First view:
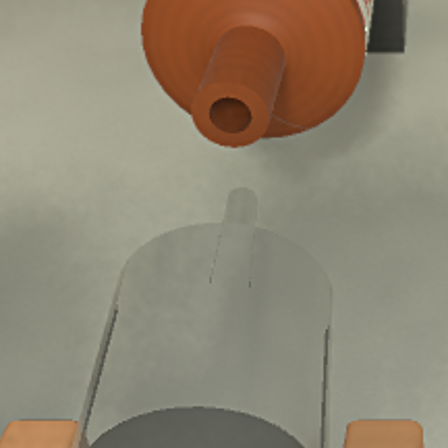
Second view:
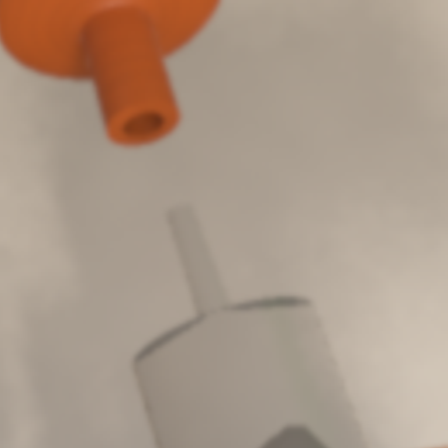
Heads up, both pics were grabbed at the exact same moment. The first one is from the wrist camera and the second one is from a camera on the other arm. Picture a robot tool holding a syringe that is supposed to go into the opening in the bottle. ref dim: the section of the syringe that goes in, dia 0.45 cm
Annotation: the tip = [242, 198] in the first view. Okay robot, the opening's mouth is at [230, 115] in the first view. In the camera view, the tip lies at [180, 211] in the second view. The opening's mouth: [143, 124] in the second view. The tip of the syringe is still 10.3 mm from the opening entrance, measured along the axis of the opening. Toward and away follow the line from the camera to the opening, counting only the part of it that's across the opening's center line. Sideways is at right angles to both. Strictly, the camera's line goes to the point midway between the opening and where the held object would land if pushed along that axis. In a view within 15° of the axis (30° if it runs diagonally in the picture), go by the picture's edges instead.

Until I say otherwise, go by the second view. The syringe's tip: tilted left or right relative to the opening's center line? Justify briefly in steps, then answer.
Tip at [180, 211]
30 mm back along its center line: [257, 433]
If it were straight, that would be at [244, 431]
The difference has a component of 12.2 px right
At about 8.59 px/mm, that's 12.2 / 8.59 = 1.4 mm
Its back end leans asin(1.4 / 30) = 3° that way, so its tip points left
=> left
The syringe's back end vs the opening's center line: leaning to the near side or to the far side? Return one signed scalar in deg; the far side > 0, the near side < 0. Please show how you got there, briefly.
Tip at [180, 211]
30 mm back along its center line: [257, 433]
If it were straight, that would be at [244, 431]
The difference has a component of 6.2 px to the far side
At about 2.56 px/mm, that's 6.2 / 2.56 = 2.4 mm
Its back end leans asin(2.4 / 30) = 5° that way, so its tip points to the near side
=> 5
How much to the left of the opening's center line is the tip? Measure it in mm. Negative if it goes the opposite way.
-1.5
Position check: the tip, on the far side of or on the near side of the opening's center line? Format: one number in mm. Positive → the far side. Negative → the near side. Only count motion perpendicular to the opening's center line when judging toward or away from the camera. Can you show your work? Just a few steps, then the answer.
The second view: tip at [180, 211], opening at [143, 124]
The first view: tip at [242, 198], opening at [230, 115]
Let g be the gap along the axis, d the offset away from the second view's camera, and s the offset to the right in the second view
s ≈ 1.5 mm
In the second view it looks 12.0 mm out along the axis: 0.84 g + 0.54 d = 12.0
In the first view it looks 4.7 mm across the axis (right is positive): 0.55 d + 0.84 s = 4.7
Solving: g = 10.3 mm, d = 6.3 mm
=> 6.3
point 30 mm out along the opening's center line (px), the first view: [179, 263]
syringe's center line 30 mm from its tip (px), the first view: [214, 387]
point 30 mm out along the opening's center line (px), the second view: [203, 335]
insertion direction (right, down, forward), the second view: [-0.21, -0.83, 0.51]
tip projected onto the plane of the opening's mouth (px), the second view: [161, 145]
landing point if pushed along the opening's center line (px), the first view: [255, 153]
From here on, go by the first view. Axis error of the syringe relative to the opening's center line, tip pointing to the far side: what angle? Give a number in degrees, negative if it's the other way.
-3
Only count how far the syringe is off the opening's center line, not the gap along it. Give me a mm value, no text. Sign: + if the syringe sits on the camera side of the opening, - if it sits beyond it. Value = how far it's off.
-4.6
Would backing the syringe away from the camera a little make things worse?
Yes
